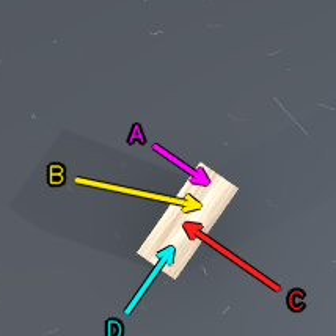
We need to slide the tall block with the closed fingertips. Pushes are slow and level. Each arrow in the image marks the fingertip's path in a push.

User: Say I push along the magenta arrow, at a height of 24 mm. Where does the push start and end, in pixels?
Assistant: From [155, 146] to [206, 182]

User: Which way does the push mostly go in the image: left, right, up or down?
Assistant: right

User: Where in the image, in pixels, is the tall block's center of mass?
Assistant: [186, 224]

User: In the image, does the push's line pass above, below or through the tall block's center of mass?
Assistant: Above it

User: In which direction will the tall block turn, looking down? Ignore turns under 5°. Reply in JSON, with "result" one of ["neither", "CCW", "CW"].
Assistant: {"result": "CW"}
